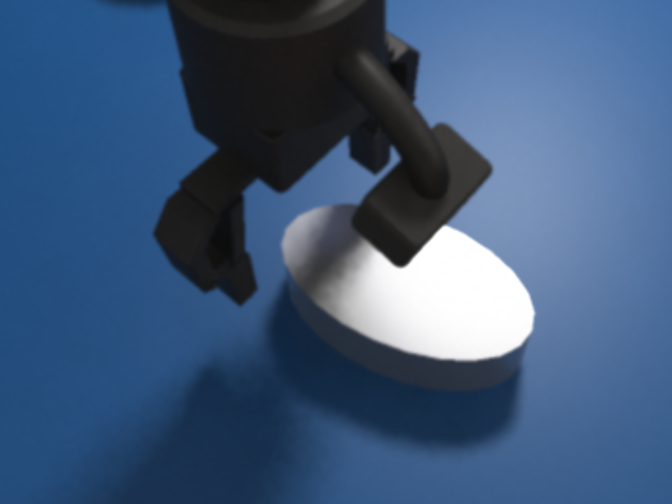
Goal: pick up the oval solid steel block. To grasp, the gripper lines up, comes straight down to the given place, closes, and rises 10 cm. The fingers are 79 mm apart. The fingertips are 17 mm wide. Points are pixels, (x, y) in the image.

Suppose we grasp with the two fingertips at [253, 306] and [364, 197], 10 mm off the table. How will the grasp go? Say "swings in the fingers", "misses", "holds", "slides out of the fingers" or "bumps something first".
slides out of the fingers
